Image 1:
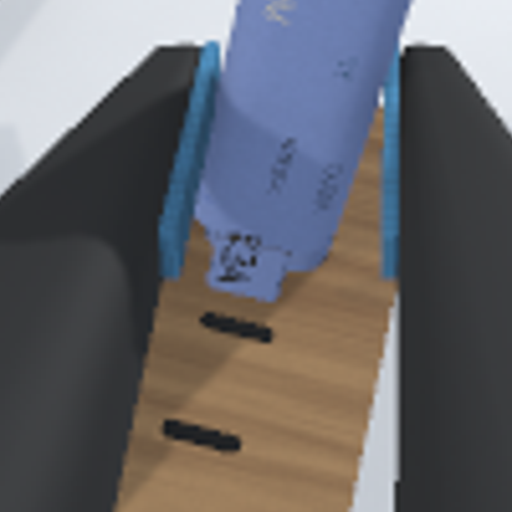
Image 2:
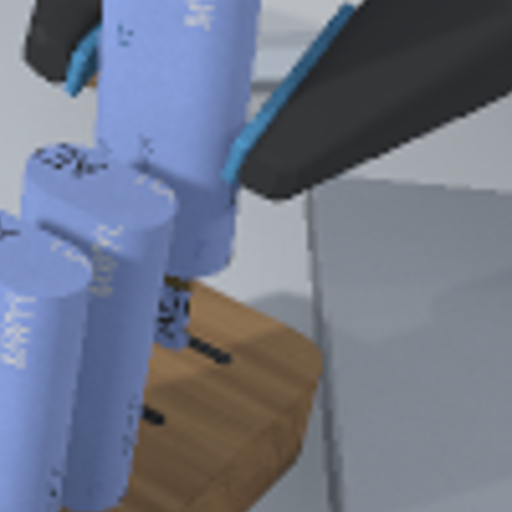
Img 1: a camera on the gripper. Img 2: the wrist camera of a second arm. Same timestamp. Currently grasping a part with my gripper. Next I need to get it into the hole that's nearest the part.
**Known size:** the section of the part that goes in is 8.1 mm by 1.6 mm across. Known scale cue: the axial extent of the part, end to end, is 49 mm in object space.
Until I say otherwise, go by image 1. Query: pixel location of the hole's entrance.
(237, 327)

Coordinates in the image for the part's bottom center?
(242, 289)

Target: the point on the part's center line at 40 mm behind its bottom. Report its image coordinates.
(322, 9)

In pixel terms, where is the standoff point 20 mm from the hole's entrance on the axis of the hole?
(258, 203)

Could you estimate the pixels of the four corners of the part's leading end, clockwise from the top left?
(210, 275), (276, 291), (274, 302), (207, 286)

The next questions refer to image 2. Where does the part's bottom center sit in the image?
(152, 337)

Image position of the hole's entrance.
(132, 406)

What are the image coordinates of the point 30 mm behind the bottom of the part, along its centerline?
(172, 95)

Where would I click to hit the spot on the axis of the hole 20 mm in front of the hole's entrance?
(157, 262)

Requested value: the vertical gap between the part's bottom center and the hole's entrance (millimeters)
8.7 mm

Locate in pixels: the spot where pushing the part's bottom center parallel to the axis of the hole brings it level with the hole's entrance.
(141, 397)

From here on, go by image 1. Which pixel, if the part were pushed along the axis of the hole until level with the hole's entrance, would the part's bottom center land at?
(233, 341)

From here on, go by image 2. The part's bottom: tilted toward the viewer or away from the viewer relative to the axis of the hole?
toward

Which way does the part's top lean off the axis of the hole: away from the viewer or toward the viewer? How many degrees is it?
away, 2°

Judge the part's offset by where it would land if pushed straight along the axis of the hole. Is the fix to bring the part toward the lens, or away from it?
Toward the lens, 1.7 mm.

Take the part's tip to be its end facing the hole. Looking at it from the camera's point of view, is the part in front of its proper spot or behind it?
behind

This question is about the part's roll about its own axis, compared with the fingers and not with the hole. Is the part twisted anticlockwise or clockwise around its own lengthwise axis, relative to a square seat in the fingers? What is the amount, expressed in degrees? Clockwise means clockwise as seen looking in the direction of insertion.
clockwise, 4°

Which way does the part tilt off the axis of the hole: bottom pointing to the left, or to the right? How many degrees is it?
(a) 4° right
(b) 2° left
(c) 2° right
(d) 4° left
a

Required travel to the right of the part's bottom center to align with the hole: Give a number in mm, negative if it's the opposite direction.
-0.9

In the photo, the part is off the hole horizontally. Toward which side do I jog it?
The left side

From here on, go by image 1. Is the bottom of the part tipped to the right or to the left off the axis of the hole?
left

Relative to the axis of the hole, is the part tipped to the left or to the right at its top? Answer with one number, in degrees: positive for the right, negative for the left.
4
